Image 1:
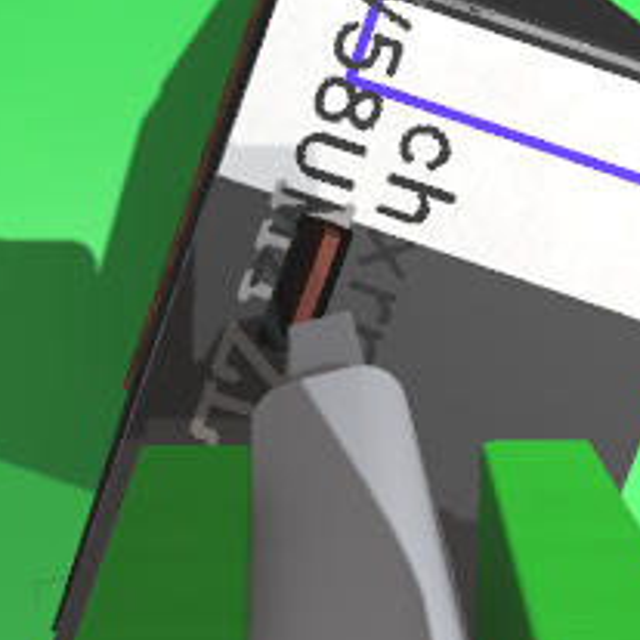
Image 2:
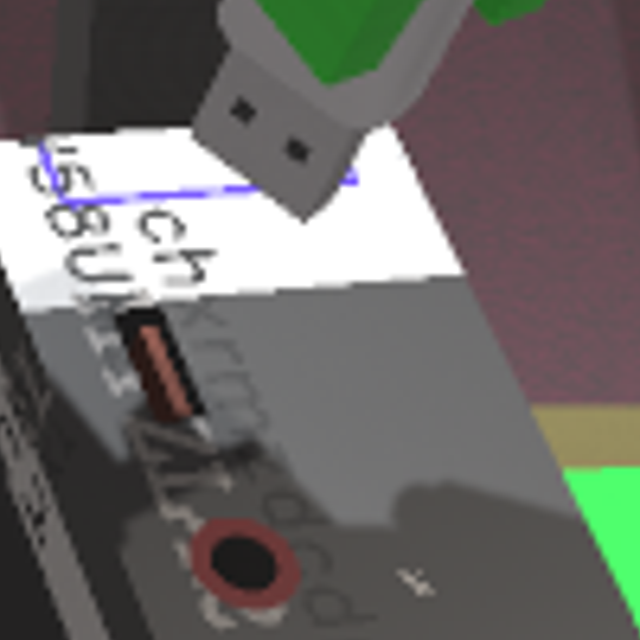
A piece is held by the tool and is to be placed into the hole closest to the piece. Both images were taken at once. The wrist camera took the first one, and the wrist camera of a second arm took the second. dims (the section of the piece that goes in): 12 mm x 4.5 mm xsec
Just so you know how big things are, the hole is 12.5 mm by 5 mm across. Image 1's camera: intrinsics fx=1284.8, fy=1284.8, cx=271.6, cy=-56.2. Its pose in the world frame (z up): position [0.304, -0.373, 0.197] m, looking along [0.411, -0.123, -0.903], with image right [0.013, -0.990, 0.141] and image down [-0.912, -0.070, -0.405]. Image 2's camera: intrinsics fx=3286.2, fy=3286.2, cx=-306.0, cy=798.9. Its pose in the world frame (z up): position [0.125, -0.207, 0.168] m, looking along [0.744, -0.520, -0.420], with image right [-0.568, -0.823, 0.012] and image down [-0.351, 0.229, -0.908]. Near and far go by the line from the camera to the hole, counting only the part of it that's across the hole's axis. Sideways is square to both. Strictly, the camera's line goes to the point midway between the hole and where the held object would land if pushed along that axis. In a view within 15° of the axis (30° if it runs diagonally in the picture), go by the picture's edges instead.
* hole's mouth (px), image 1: [304, 286]
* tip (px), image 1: [340, 395]
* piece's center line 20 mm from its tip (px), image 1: [361, 573]
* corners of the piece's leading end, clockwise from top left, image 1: [286, 325], [349, 308], [394, 465], [332, 481]
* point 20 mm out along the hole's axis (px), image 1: [299, 395]
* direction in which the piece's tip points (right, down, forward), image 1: [0.00, -0.13, 0.99]
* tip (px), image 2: [259, 169]
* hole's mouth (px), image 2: [158, 363]
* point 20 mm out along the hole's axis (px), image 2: [232, 199]
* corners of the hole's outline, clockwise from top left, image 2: [108, 310], [161, 305], [209, 418], [156, 423]
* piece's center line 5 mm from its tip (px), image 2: [282, 124]
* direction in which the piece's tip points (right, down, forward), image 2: [-0.22, 0.55, 0.80]
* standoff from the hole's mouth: 21.4 mm
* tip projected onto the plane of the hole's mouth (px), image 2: [178, 346]
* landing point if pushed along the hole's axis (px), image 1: [337, 279]

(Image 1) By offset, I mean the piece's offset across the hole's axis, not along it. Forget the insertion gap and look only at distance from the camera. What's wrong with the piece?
Too close to the camera.

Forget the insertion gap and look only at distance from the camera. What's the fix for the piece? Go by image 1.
Move it away from the camera.

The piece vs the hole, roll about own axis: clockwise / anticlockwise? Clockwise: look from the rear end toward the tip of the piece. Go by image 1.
anticlockwise

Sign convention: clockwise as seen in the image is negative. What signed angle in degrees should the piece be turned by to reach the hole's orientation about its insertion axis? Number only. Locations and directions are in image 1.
-34

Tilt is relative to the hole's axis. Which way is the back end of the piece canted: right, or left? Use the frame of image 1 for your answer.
It's canted right.

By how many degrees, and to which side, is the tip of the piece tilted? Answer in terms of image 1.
3° to the left
